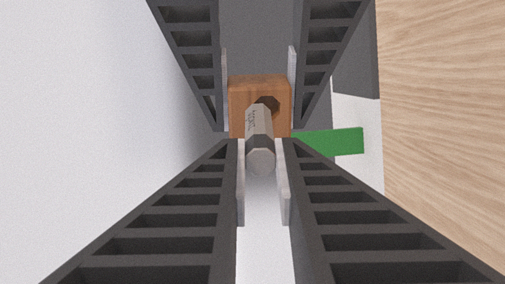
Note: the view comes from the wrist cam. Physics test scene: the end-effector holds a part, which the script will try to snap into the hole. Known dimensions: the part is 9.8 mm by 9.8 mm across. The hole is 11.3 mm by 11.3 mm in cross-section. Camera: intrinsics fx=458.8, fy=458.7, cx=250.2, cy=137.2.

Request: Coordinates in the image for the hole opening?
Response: (266,108)
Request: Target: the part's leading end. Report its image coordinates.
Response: (257,114)
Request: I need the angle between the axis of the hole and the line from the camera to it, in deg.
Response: 22
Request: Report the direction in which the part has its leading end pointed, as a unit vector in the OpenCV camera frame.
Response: [-0.01, -0.42, 0.91]
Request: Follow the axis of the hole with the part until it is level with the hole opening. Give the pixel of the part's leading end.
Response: (255,104)
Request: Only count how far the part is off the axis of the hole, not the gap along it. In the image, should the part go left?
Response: No
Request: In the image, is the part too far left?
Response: Yes
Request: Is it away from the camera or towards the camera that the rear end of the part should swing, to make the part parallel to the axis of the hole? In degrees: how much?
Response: 1 deg away
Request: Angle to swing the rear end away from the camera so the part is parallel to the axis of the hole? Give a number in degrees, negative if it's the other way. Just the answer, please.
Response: +1
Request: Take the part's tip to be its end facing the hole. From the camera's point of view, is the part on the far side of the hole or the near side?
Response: The near side
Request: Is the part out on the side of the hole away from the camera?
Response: No
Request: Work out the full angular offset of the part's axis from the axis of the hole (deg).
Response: 3
